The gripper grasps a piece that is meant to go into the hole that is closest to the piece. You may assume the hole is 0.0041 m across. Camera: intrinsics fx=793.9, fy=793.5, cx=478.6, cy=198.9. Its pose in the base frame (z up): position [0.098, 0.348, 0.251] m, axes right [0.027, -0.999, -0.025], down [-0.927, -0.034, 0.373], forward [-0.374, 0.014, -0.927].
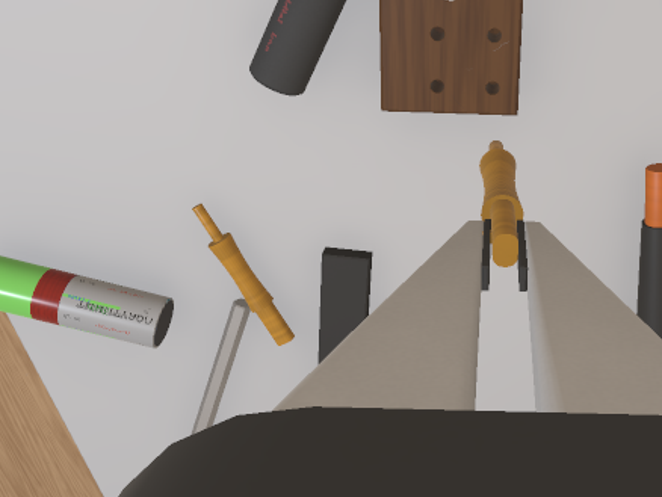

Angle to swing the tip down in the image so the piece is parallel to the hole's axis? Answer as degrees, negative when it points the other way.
1
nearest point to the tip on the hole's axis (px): (491, 129)
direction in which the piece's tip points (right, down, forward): [-0.01, -0.39, 0.92]
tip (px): (496, 146)

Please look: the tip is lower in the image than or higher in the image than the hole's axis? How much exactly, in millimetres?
lower, 4.4 mm

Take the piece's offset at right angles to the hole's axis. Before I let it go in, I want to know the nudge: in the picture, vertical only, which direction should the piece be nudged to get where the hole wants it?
Up
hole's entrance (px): (492, 88)
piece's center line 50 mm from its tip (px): (503, 231)

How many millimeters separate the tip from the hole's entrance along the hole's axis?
Hard to tell when looking along the axis: about 31 to 57 mm. A look from the side would settle it.

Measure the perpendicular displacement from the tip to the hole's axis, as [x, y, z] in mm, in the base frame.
[4.4, 1.4, 0.0]

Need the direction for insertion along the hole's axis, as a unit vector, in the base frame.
[0.00, 0.00, -1.00]
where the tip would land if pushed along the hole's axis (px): (496, 102)
